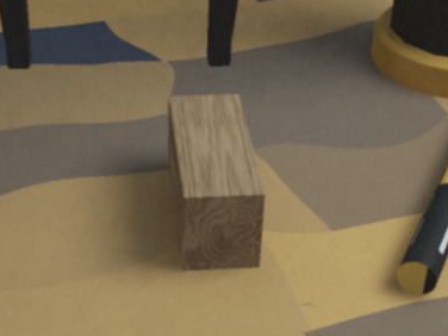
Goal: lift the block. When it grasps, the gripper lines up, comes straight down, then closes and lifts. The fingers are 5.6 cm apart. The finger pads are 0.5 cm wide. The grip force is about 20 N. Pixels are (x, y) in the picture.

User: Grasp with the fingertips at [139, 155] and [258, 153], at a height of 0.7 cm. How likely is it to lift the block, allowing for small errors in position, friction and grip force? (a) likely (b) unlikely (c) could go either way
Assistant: a
